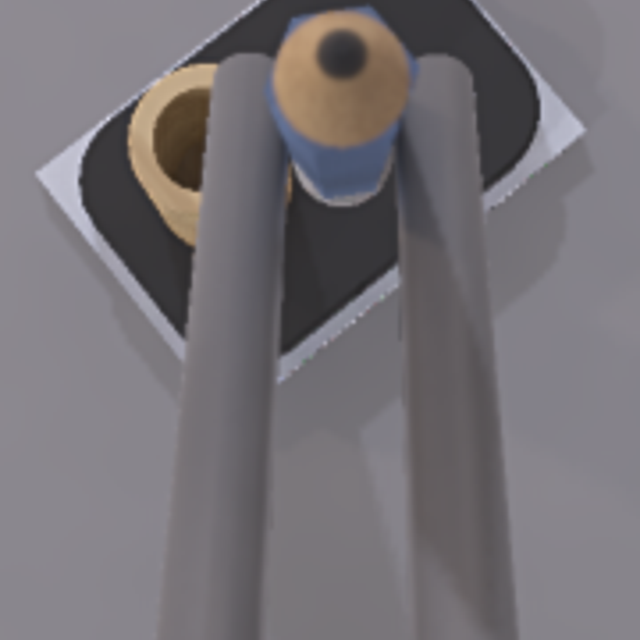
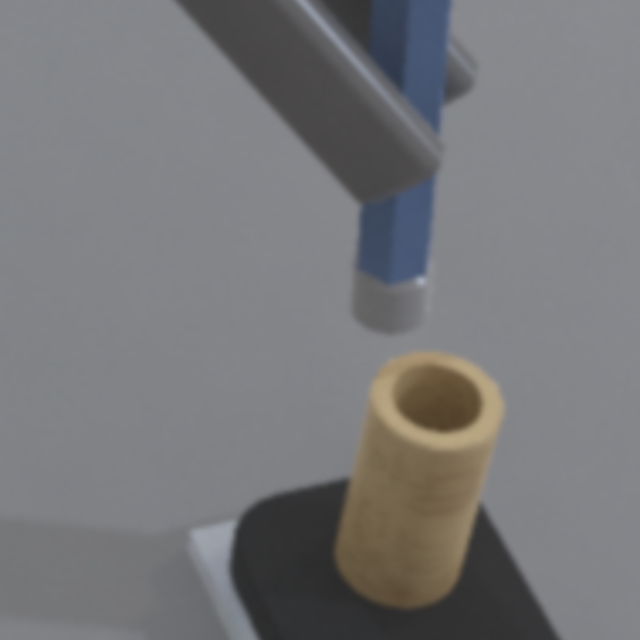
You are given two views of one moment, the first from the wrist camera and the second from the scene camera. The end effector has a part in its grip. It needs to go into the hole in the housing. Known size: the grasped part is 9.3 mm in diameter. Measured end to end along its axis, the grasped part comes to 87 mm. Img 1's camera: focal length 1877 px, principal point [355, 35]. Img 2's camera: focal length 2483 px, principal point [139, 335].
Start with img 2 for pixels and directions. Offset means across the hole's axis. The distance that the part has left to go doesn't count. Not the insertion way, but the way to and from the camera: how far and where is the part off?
14 mm too close to the camera
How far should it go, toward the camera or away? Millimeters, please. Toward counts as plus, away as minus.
-14 mm
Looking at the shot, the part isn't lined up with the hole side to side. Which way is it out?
Left
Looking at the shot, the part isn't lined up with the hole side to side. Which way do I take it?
Right
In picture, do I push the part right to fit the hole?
Yes
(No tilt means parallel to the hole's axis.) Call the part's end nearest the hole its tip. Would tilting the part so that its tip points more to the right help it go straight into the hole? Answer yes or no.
no
